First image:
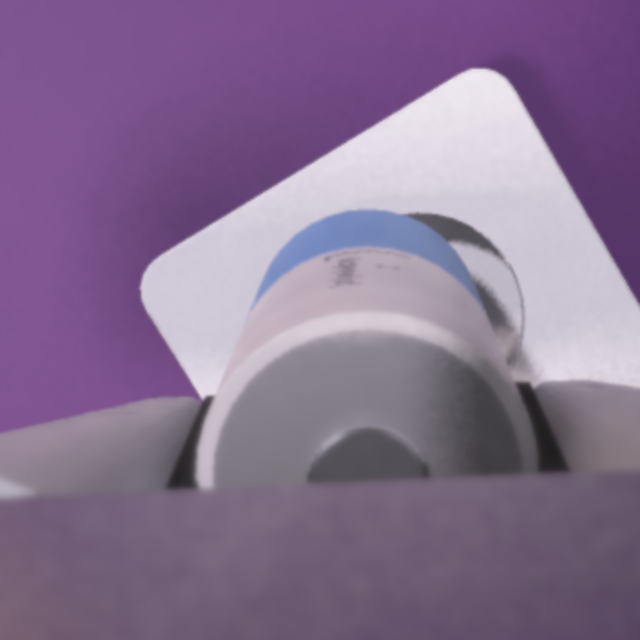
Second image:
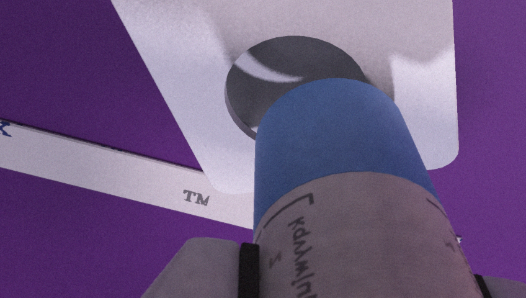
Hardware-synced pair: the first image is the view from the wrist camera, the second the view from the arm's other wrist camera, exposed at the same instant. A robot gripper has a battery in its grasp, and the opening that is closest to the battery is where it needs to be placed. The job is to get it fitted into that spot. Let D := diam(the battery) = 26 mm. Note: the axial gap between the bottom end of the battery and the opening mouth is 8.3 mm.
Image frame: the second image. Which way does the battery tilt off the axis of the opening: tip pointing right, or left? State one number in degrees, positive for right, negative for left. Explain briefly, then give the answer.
Tip at (329, 143)
20 mm back along its center line: (346, 226)
If it were straight, that would be at (328, 237)
The difference has a component of 16.0 px right
At about 7.14 px/mm, that's 16.0 / 7.14 = 2.2 mm
Its back end leans asin(2.2 / 20) = 6° that way, so its tip points left
Final answer: -6

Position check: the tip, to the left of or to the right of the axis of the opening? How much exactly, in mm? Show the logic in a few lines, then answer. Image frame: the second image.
Tip at (329, 143), opening at (295, 100)
Gap along the axis ≈ 8.3 mm
Pushed straight in, it lands at (330, 113)
Its miss has a component of 35.3 px right
Scale that way ≈ 5.42 px/mm
Offset = 35.3 / 5.42 = 6.5 mm
Final answer: 6.5 mm right

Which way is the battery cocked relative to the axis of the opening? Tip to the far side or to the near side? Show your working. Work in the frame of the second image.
Tip at (329, 143)
20 mm back along its center line: (346, 226)
If it were straight, that would be at (328, 237)
The difference has a component of 10.5 px to the near side
At about 4.34 px/mm, that's 10.5 / 4.34 = 2.4 mm
Its back end leans asin(2.4 / 20) = 7° that way, so its tip points to the far side
Final answer: Far side
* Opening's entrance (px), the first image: (419, 320)
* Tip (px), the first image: (367, 319)
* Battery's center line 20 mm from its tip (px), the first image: (367, 368)
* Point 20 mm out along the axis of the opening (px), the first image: (441, 338)
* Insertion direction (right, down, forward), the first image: [-0.08, -0.08, 0.99]
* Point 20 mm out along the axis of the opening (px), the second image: (287, 179)
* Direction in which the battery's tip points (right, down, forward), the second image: [0.00, -0.59, 0.81]
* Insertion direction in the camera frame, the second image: [0.11, -0.68, 0.72]
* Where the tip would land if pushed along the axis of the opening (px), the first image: (362, 312)
